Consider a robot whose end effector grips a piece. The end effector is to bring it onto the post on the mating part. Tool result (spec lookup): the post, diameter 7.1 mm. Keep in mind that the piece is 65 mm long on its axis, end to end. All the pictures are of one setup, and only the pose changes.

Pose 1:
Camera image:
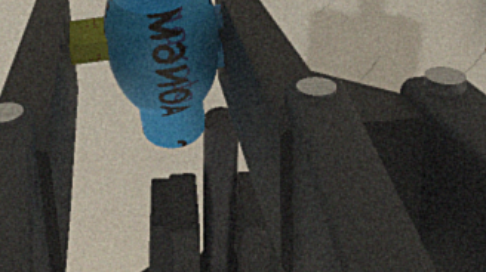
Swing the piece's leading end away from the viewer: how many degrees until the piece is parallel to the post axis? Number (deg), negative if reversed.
2
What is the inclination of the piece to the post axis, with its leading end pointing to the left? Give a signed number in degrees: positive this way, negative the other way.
-4
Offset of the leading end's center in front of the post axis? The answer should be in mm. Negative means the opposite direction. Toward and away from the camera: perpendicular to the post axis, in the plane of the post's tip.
4

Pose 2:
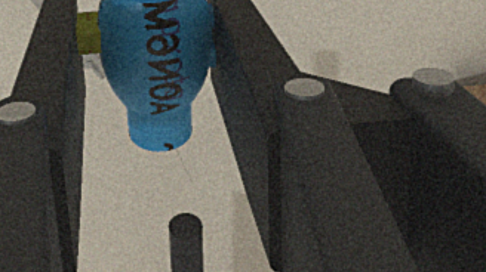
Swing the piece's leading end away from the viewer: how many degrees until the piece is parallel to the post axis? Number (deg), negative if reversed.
0
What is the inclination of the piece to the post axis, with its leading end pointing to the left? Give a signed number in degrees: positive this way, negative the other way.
0
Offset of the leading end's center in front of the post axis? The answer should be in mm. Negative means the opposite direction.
1

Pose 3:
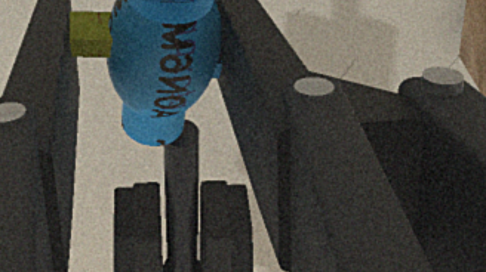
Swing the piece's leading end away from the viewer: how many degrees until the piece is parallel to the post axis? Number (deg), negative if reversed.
-2
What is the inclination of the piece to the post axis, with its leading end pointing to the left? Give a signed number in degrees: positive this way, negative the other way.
7
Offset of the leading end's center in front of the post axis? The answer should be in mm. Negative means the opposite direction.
-1

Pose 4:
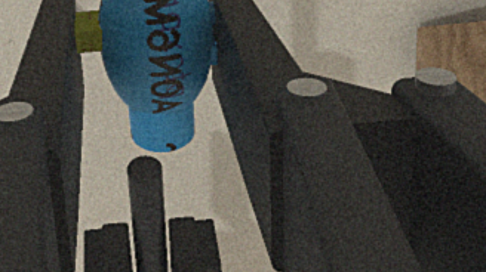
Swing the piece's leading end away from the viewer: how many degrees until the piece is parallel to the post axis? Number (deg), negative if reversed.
7
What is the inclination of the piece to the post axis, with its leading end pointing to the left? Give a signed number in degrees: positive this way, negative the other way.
-1
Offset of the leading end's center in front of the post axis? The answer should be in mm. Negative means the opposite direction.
2

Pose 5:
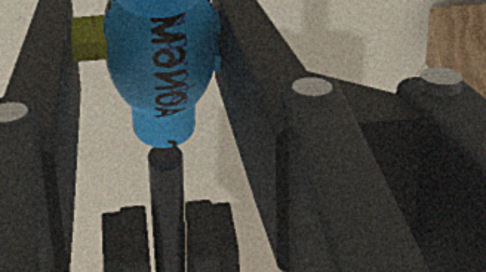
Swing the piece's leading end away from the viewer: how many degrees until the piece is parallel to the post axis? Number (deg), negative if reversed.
0
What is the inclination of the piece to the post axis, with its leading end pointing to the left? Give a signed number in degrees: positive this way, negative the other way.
0
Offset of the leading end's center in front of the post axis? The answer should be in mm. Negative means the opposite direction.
0

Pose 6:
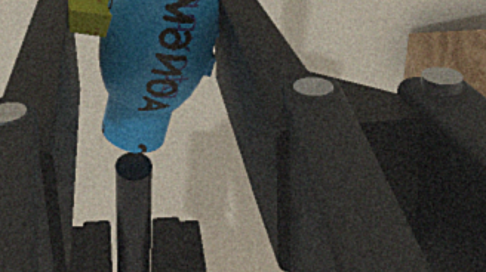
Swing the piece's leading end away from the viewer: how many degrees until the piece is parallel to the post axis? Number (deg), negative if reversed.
10
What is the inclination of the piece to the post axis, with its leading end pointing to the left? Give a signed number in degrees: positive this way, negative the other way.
12
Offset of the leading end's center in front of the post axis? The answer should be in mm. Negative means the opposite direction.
-2

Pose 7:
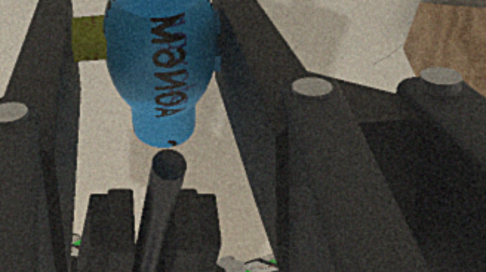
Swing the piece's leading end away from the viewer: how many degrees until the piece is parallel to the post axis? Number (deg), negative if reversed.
7
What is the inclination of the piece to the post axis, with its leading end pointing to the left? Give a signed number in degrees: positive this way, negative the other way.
-10
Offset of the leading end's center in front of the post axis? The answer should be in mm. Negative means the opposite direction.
-2

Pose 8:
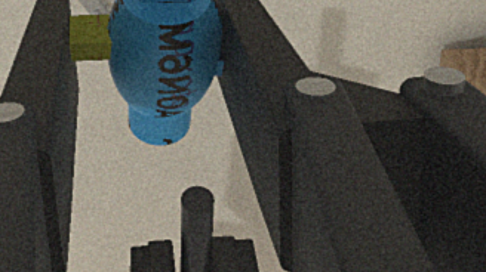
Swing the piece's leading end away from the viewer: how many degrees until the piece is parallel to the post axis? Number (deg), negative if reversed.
-3
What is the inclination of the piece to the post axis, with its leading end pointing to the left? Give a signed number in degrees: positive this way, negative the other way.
3
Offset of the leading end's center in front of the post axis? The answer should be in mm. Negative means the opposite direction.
0
